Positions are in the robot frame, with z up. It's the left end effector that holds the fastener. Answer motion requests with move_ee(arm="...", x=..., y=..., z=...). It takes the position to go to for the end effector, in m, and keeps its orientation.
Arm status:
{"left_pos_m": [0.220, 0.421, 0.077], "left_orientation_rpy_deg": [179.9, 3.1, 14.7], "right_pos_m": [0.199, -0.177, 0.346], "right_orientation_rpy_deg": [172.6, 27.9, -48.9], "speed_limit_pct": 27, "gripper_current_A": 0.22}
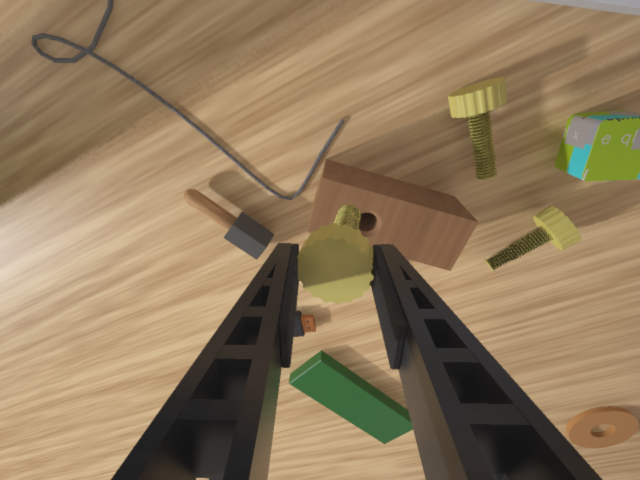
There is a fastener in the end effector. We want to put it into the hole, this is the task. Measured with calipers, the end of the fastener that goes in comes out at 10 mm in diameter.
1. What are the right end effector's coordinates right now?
[0.199, -0.177, 0.346]
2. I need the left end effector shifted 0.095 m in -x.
move_ee(arm="left", x=0.125, y=0.421, z=0.077)
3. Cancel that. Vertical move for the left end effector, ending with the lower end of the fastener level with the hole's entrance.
move_ee(arm="left", x=0.220, y=0.421, z=0.058)
